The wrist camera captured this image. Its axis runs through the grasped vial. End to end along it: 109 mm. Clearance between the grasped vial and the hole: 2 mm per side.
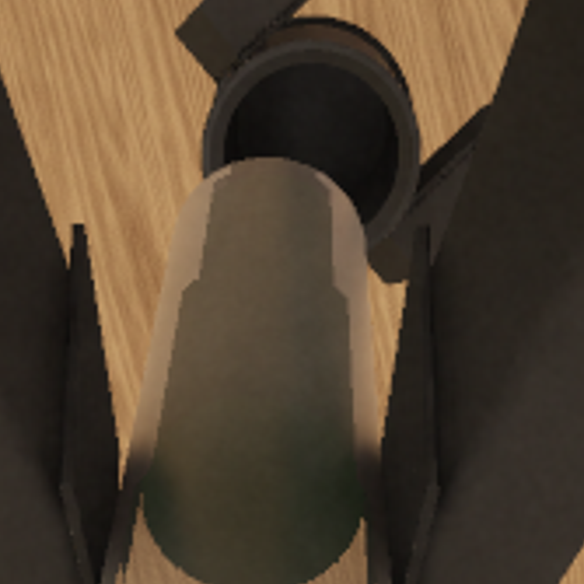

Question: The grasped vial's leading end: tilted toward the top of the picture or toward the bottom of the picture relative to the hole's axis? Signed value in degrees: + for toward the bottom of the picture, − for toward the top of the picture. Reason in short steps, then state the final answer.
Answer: Leading end at (268, 251)
50 mm back along its center line: (256, 443)
If it were straight, that would be at (252, 347)
The difference has a component of 98.8 px toward the bottom of the picture
At about 10.79 px/mm, that's 98.8 / 10.79 = 9.2 mm
Its tail end leans asin(9.2 / 50) = 11° that way, so its leading end points toward the top of the picture
=> -11
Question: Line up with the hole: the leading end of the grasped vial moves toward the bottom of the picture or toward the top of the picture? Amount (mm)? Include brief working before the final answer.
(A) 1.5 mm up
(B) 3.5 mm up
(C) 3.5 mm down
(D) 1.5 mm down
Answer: Leading end at (268, 251), hole at (310, 157)
Gap along the axis ≈ 62.2 mm
Pushed straight in, it lands at (279, 181)
Its miss has a component of 24.2 px toward the bottom of the picture
Scale that way ≈ 6.82 px/mm
Offset = 24.2 / 6.82 = 3.5 mm
=> B
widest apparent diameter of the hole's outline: 184 px
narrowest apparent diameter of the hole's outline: 176 px
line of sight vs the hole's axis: 7 degrees
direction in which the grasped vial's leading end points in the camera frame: [0.03, -0.56, 0.83]
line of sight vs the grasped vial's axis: 20 degrees
